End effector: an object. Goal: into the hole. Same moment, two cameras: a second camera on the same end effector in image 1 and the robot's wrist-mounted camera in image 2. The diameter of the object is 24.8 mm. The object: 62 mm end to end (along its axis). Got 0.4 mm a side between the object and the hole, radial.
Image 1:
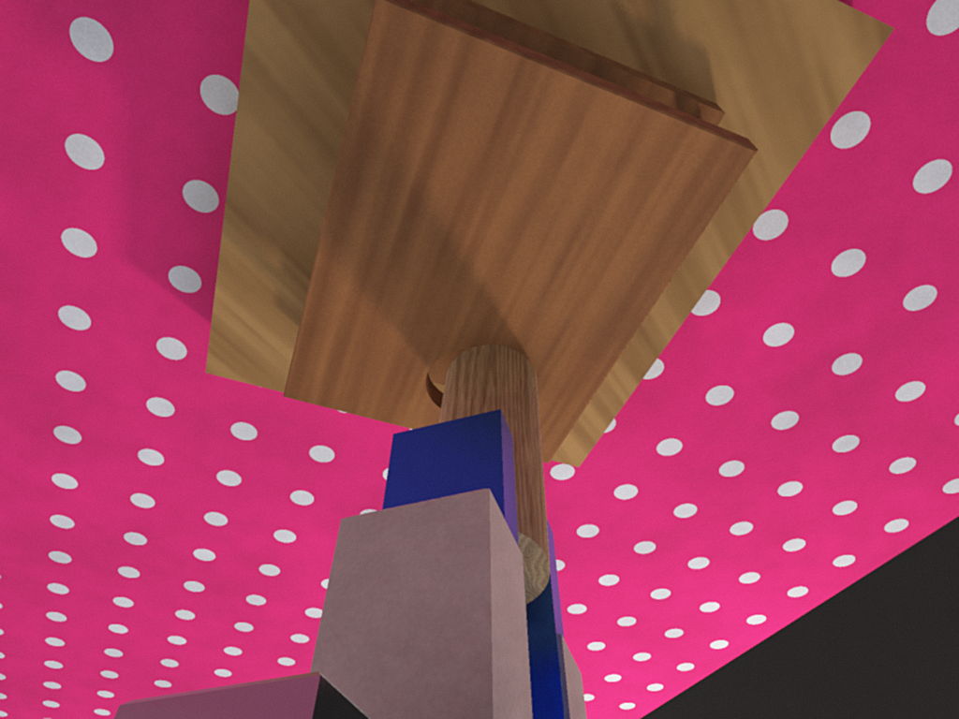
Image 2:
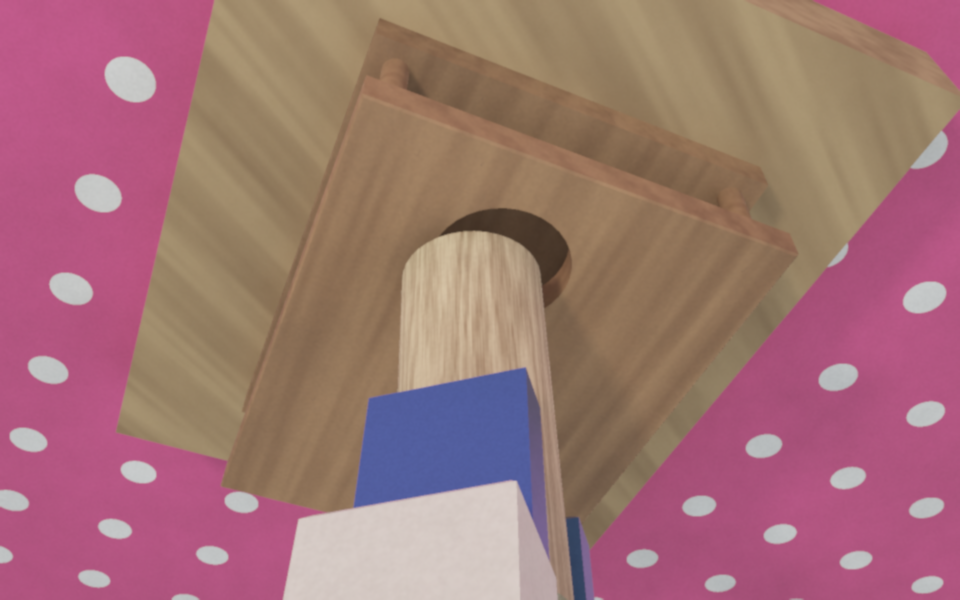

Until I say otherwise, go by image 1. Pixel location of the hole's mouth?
x=472, y=384

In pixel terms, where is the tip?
x=491, y=383

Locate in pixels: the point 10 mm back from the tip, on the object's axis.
x=490, y=405

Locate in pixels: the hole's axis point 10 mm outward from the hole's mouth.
x=472, y=410

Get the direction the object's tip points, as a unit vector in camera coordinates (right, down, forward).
[0.04, -0.53, 0.85]

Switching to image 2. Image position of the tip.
x=471, y=281

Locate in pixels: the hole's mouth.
x=500, y=267

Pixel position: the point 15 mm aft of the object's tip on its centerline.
x=473, y=346

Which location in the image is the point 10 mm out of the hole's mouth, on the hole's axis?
x=501, y=303

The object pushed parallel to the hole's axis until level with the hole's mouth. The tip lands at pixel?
x=471, y=274

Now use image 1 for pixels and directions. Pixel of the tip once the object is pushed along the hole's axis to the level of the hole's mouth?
x=491, y=379

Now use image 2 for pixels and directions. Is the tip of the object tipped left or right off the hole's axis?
left

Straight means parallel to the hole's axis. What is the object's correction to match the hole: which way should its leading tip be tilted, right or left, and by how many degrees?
Right, 2 degrees

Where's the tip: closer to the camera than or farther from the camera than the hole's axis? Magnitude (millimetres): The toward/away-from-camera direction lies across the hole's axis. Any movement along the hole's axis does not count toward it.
2 mm farther

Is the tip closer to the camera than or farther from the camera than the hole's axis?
farther

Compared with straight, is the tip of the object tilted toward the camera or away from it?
The tip is tilted 8° toward the camera.

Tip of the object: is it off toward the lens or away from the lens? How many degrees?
Toward the lens, 8°

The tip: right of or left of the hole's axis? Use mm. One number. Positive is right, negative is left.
-5

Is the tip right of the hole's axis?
no

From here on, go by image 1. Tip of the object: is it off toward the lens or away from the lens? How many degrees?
Away from the lens, 8°

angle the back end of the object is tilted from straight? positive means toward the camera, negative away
+8°
